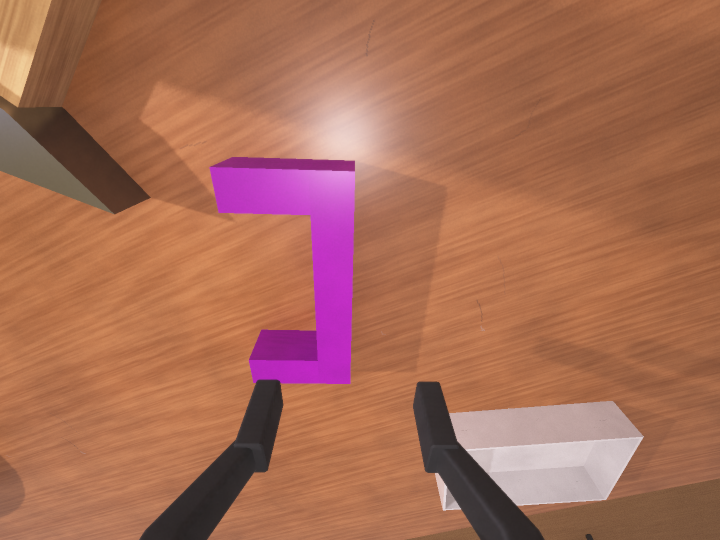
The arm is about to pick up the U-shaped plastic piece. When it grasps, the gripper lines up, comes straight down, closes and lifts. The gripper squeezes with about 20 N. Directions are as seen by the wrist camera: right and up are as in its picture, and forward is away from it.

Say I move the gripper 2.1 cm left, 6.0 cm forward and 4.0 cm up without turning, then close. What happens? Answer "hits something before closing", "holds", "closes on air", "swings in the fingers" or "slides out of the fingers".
holds

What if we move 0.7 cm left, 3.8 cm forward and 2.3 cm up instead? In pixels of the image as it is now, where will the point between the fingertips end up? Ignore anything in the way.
(337, 318)

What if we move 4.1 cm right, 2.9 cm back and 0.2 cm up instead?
(488, 428)

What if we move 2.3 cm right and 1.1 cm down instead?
(408, 422)

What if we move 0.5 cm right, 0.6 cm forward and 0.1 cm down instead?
(362, 390)

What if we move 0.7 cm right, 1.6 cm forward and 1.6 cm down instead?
(365, 415)

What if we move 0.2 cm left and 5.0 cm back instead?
(331, 488)

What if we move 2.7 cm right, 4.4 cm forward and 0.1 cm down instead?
(403, 361)

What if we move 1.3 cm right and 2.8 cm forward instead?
(377, 369)
